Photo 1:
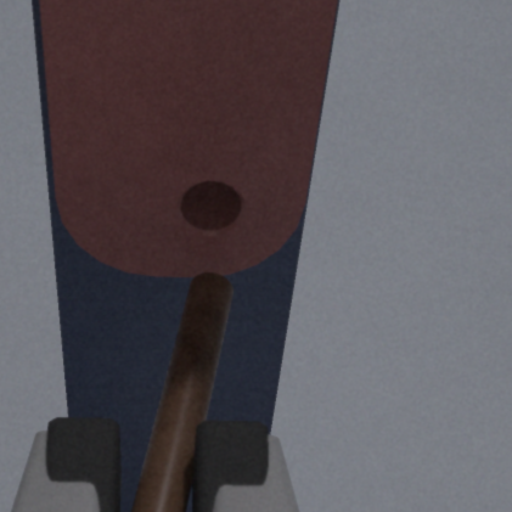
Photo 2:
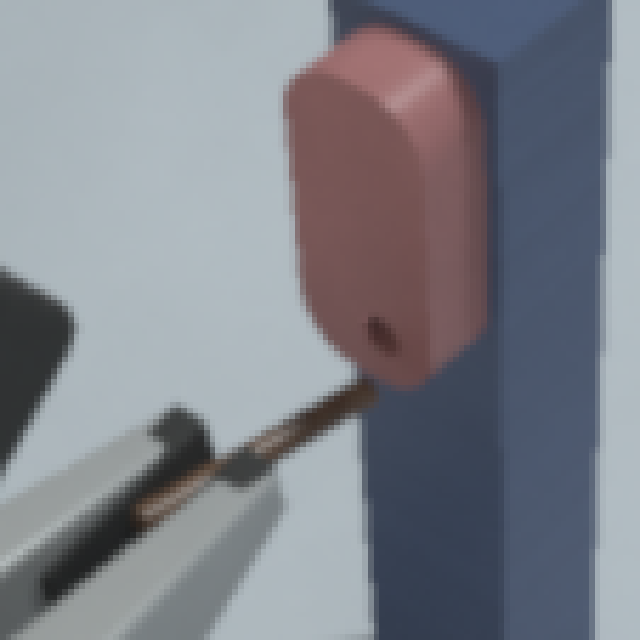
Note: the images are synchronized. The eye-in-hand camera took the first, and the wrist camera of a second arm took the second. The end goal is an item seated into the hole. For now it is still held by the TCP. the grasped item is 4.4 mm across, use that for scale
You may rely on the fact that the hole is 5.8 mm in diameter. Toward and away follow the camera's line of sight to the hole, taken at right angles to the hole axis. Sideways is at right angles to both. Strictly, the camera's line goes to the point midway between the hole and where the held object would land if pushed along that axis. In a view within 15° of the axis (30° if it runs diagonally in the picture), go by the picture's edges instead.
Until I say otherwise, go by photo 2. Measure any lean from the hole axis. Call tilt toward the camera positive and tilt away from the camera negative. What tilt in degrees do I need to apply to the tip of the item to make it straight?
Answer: -4.8°
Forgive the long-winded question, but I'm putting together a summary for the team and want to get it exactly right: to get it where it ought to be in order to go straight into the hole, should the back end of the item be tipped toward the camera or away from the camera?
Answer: Toward
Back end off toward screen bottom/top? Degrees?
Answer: Toward screen top, 8.9°
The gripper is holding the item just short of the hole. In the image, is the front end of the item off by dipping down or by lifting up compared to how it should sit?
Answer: down
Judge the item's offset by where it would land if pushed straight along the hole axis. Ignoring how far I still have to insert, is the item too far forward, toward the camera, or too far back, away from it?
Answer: It's too far back.
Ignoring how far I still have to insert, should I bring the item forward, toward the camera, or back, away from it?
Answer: I should bring it forward.
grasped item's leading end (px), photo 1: (211, 289)
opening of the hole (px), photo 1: (211, 208)
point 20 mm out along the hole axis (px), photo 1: (215, 363)
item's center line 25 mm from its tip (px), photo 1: (164, 487)
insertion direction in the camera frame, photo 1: [0.02, -0.78, 0.62]
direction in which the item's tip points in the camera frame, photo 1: [0.19, -0.75, 0.63]
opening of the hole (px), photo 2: (380, 336)
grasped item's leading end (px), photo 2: (369, 389)
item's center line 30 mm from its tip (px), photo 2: (187, 495)
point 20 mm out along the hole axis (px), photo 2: (279, 420)
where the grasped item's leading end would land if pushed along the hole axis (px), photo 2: (385, 376)
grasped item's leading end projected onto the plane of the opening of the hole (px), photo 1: (210, 267)
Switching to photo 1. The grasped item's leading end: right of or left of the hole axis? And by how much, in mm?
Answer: left, 0.2 mm
